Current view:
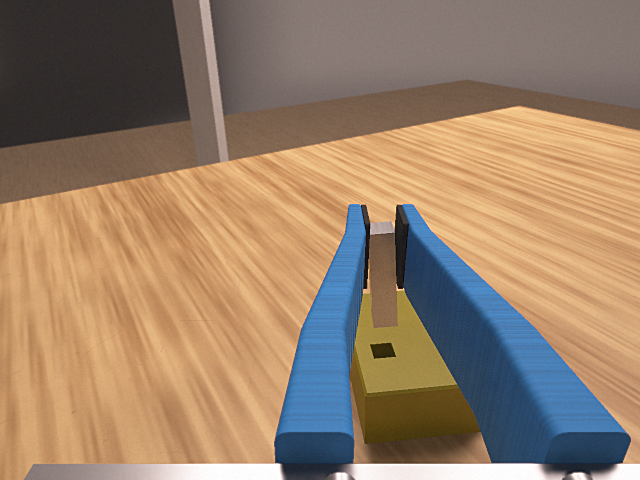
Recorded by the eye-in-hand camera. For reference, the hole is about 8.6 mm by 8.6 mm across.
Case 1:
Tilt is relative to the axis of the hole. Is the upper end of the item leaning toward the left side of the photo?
Yes
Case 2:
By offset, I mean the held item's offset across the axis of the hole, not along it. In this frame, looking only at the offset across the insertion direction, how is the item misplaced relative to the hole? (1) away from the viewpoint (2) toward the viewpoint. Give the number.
2
